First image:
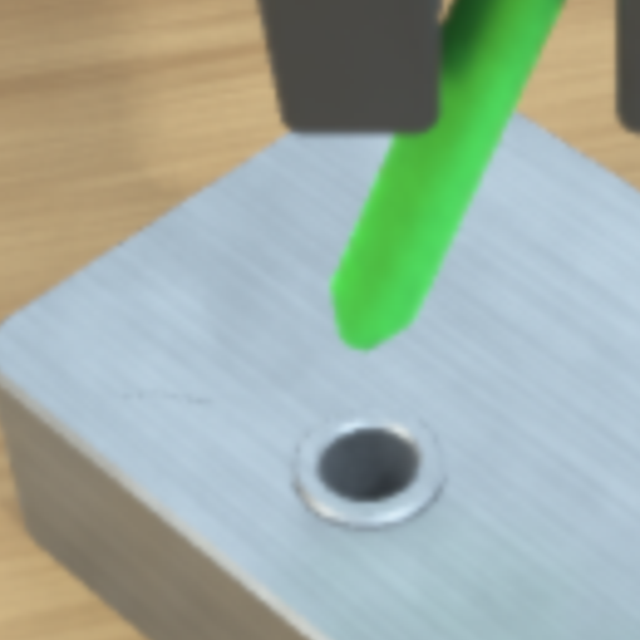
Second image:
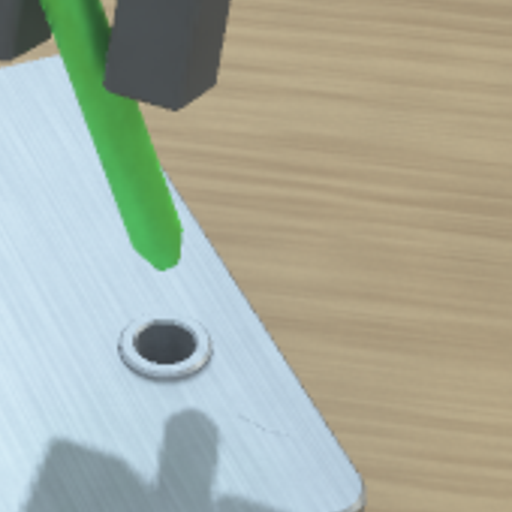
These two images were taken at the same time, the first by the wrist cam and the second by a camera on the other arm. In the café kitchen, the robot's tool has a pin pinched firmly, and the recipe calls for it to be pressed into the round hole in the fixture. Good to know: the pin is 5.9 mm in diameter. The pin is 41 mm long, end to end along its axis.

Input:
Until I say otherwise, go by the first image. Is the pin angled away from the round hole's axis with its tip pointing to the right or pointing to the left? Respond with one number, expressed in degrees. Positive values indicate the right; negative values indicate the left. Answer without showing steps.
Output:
-20
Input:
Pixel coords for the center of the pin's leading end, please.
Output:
(358, 333)
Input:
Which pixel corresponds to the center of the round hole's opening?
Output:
(368, 460)
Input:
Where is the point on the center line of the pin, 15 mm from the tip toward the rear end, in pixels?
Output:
(431, 171)
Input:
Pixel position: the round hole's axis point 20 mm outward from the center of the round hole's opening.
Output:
(352, 251)
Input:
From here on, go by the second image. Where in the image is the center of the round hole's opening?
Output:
(165, 341)
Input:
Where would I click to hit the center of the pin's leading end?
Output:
(166, 262)
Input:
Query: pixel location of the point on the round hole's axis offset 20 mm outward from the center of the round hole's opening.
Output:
(169, 206)
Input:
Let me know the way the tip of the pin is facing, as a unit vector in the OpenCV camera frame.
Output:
[0.29, 0.82, 0.50]
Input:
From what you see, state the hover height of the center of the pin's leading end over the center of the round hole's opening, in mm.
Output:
12.2
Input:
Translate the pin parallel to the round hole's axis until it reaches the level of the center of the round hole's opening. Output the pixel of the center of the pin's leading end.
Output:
(164, 343)
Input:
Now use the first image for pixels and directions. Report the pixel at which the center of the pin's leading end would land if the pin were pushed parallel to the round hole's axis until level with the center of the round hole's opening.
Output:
(368, 456)
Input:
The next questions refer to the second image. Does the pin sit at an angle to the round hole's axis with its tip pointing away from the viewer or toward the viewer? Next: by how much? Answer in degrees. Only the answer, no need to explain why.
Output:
8 degrees toward
